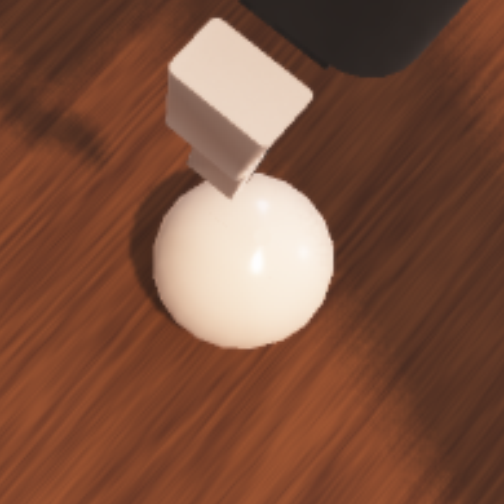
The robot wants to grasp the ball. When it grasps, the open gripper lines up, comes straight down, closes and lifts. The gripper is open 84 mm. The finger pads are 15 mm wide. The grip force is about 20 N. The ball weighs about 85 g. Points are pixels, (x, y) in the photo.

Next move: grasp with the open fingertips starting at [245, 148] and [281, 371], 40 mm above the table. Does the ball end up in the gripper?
Yes.
